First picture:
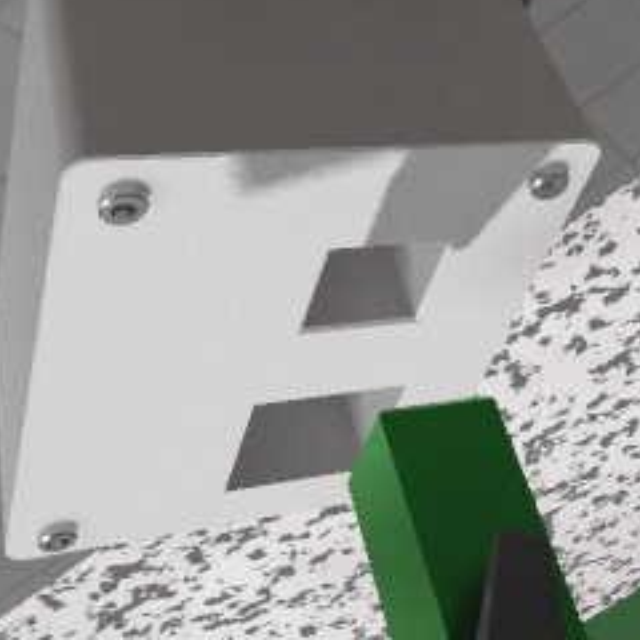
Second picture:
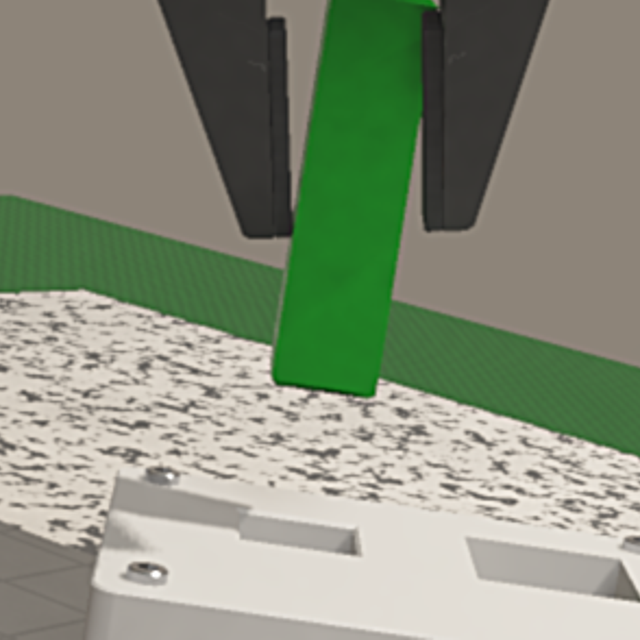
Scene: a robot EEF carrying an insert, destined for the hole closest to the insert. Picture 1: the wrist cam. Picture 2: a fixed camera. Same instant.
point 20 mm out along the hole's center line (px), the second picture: (324, 359)
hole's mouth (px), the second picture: (298, 531)
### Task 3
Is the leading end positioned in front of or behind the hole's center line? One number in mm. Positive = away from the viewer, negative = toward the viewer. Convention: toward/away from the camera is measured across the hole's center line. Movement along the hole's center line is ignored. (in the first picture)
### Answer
-0.3
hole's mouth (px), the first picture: (376, 287)
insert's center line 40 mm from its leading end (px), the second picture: (376, 37)
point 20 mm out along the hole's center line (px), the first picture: (432, 457)
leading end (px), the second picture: (320, 384)
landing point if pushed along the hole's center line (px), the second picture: (298, 533)
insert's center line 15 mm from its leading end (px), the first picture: (468, 585)
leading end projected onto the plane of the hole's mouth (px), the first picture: (369, 288)
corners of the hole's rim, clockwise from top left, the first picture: (331, 252), (450, 243), (416, 319), (302, 331)
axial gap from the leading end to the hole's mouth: 17.3 mm
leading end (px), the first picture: (417, 432)
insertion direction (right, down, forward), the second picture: [-0.15, 0.99, 0.04]
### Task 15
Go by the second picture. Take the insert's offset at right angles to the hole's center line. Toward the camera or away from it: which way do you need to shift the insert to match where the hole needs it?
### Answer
Away
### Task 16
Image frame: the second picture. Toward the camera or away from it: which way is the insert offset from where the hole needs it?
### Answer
Toward
